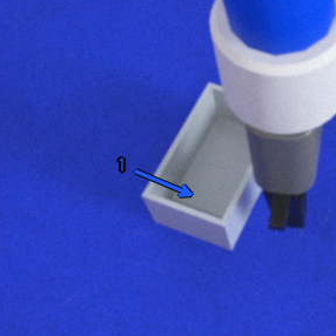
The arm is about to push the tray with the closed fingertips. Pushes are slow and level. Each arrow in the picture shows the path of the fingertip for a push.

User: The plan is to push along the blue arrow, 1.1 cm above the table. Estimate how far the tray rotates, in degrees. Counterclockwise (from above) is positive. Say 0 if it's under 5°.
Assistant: 21
